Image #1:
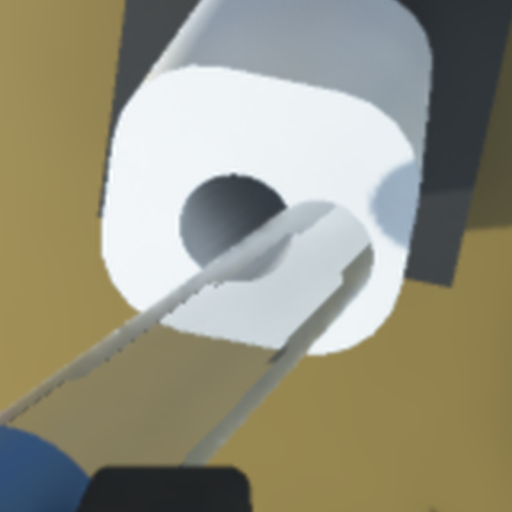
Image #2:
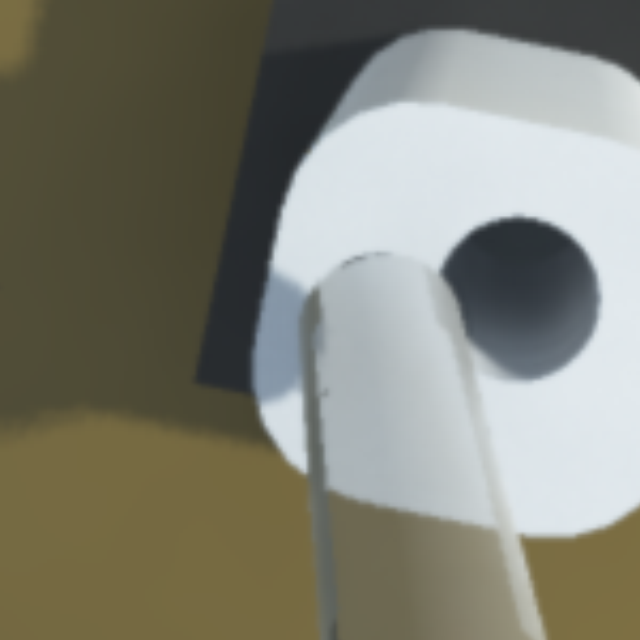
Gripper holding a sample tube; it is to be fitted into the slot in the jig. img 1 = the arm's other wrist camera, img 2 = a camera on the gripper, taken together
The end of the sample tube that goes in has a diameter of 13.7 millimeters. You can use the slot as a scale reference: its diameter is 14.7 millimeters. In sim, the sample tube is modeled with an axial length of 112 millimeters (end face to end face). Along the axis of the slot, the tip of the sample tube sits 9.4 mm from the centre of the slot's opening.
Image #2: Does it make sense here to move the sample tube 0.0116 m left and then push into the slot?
No. That move goes the wrong way. Tilt the sample tube's rear end 7.7° left and 8.7° toward the top of the picture, pivoting on its tip. Shift the sample tube 0.0116 m right. Then guide it straight in.
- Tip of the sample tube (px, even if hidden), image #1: [320, 253]
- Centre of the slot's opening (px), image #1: [236, 228]
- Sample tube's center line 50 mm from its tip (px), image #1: [203, 358]
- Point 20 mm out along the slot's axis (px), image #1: [213, 285]
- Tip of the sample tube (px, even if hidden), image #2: [379, 326]
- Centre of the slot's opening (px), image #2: [517, 299]
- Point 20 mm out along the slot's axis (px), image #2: [515, 356]
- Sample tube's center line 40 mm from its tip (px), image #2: [417, 555]
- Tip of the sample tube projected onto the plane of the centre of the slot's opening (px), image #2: [386, 301]
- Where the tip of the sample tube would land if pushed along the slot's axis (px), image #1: [327, 228]
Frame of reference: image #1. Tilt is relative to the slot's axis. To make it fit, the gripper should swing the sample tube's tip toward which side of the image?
Left
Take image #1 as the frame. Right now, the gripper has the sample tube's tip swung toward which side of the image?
Right
